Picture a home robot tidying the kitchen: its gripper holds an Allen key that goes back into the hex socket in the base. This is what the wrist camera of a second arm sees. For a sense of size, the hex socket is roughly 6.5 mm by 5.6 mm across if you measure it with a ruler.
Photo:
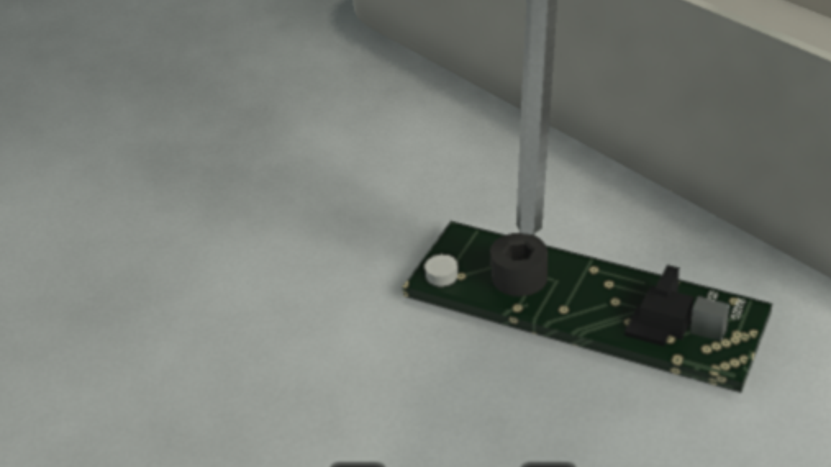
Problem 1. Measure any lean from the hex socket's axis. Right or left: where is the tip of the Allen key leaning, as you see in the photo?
left
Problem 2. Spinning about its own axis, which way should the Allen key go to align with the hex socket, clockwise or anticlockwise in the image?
It should go anticlockwise.
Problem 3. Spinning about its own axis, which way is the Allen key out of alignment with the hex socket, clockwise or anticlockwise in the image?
It's out clockwise.
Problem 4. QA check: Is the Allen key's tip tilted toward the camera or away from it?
The tip is tilted 3° toward the camera.
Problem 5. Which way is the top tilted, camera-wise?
Away from the camera.
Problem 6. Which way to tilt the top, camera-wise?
Toward the camera.
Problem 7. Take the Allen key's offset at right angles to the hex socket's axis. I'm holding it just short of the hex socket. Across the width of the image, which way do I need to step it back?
To the left.
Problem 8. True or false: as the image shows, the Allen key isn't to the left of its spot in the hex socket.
True
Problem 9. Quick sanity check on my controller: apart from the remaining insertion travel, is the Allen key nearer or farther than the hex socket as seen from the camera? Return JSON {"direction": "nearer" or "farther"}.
{"direction": "nearer"}
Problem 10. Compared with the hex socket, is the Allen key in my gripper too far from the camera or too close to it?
It's too close to the camera.
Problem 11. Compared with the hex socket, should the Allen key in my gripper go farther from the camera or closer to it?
It should go farther from the camera.
